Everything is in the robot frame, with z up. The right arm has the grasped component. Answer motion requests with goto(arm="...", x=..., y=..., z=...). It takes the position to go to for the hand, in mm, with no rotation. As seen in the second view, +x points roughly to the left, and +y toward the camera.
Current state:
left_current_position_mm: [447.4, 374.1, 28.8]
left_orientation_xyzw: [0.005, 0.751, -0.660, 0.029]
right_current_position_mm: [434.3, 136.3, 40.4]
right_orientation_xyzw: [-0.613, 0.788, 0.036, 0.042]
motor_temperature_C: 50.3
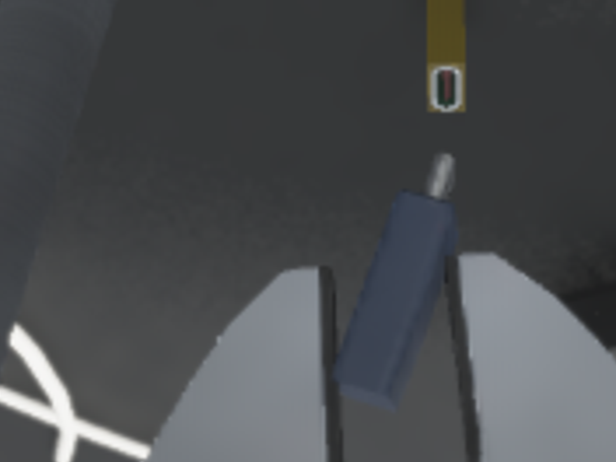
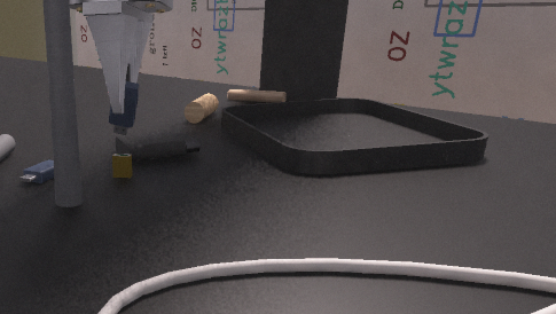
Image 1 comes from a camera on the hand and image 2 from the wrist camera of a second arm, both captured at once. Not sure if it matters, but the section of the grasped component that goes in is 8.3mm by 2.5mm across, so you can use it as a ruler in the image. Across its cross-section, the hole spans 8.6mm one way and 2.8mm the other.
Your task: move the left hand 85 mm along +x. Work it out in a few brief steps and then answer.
Now at [447.4, 374.1, 28.8]
Move by [85.0, 0.0, 0.0]
x: 447.4 + 85.0 = 532.4
y: 374.1 + 0.0 = 374.1
z: 28.8 + 0.0 = 28.8
Answer: goto(arm="left", x=532.4, y=374.1, z=28.8)
